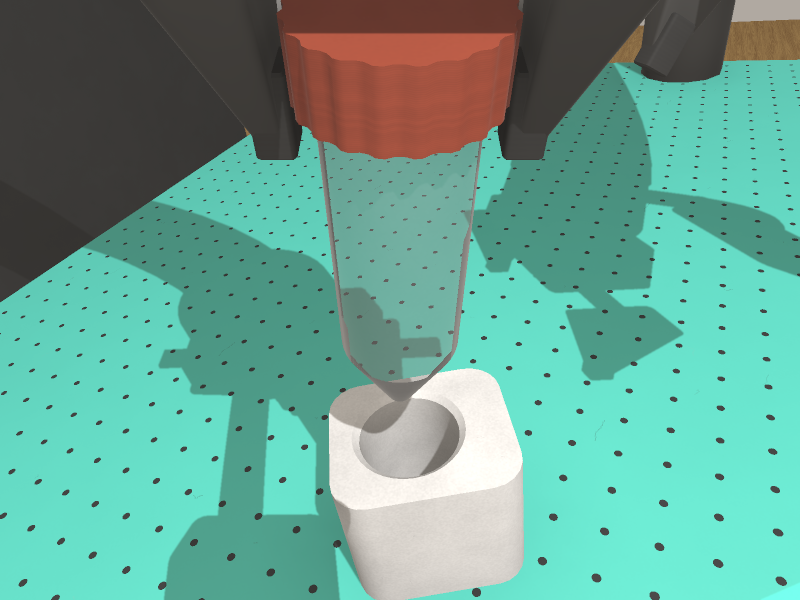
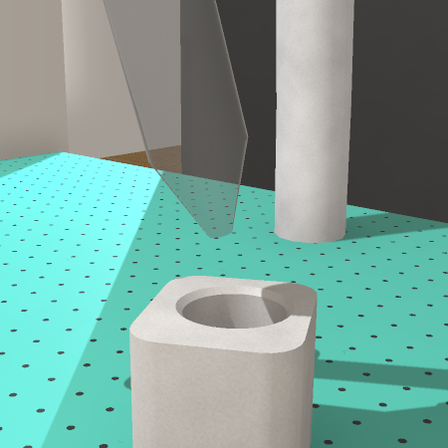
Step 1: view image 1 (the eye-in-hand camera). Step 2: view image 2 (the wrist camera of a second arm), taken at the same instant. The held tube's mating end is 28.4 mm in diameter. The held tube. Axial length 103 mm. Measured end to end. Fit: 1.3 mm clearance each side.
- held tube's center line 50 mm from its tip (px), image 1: [399, 262]
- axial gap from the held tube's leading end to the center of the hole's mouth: 22 mm
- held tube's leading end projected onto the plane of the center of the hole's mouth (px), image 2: [219, 304]
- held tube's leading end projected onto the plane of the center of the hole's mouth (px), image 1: [409, 442]
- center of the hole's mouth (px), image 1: [408, 430]
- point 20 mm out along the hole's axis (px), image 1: [399, 383]
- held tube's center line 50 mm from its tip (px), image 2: [175, 61]
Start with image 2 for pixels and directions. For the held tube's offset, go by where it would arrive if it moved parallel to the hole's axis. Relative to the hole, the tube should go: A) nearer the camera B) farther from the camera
A
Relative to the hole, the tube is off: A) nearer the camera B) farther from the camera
B
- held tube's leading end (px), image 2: [220, 233]
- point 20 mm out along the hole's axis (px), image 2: [235, 240]
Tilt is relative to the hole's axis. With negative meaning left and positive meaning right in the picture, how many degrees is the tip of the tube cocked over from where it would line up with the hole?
14°
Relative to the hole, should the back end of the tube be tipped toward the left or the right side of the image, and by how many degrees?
Toward the right side, 14 degrees
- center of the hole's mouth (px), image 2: [234, 305]
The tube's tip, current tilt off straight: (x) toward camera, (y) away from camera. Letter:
y
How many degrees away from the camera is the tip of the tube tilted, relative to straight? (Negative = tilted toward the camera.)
3°
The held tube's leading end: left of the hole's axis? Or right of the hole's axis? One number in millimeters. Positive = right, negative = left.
-4
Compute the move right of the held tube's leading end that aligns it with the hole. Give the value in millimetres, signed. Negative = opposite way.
4
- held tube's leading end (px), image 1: [399, 390]
